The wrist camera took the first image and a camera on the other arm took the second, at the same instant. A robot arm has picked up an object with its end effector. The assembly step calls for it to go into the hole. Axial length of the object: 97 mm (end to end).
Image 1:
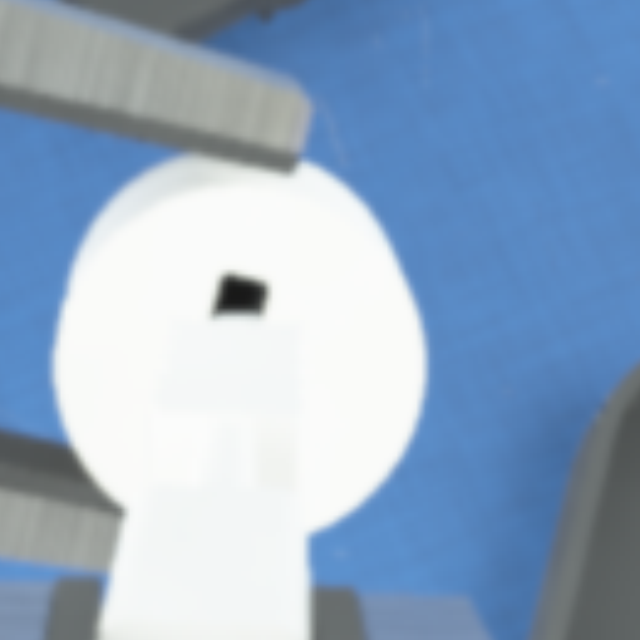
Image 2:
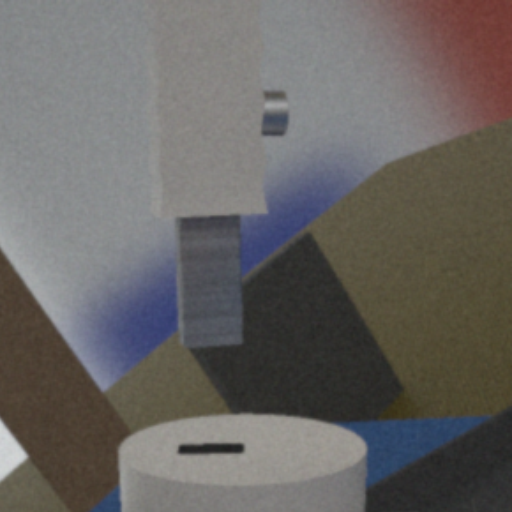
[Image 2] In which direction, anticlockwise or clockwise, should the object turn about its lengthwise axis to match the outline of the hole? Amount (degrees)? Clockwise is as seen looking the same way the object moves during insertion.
Clockwise, 12°
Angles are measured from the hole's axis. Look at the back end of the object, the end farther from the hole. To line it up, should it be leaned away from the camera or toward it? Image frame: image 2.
Away
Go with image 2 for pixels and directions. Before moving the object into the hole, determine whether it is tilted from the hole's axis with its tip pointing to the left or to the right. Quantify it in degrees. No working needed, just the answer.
Right, 1°
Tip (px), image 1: (238, 359)
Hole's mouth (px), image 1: (235, 321)
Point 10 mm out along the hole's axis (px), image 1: (237, 345)
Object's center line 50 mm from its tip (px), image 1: (223, 511)
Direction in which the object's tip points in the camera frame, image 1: [0.05, -0.25, 0.97]
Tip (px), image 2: (211, 343)
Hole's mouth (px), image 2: (211, 448)
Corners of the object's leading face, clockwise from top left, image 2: (178, 342), (237, 337), (243, 343), (183, 348)
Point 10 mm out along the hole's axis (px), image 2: (209, 376)
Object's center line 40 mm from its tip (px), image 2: (201, 35)
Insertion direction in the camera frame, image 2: [0.01, 0.96, 0.28]
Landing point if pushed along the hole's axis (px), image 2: (213, 448)
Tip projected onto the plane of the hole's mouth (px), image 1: (235, 324)
